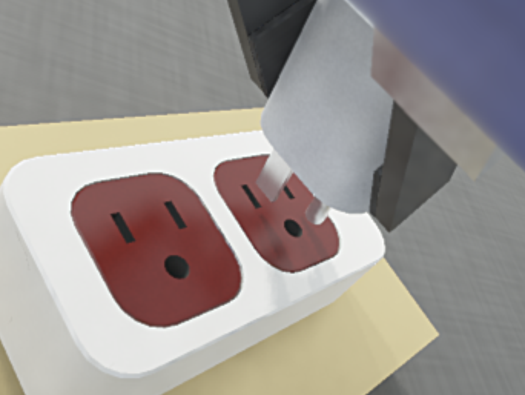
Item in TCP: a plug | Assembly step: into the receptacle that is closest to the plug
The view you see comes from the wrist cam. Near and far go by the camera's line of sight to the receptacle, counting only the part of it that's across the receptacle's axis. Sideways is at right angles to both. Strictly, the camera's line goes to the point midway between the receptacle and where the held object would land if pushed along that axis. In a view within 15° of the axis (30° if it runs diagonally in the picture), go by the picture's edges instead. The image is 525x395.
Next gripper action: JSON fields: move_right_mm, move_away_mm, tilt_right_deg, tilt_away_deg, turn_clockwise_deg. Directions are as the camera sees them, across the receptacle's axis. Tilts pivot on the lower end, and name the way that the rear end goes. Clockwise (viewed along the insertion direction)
{"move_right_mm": -1.5, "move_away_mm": 0.6, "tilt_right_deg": 8, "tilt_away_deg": 12, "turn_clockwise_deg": 4}
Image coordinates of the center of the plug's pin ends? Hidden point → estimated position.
[298, 198]
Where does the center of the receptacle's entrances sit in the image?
[280, 208]
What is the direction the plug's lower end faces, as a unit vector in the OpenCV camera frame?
[-0.41, 0.67, 0.62]
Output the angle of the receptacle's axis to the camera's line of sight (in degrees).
53°
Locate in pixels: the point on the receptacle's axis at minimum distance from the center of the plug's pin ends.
[294, 193]
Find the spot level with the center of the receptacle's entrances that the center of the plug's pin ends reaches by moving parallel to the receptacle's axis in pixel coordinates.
[283, 214]
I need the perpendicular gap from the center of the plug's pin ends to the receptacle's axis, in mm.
1.6 mm
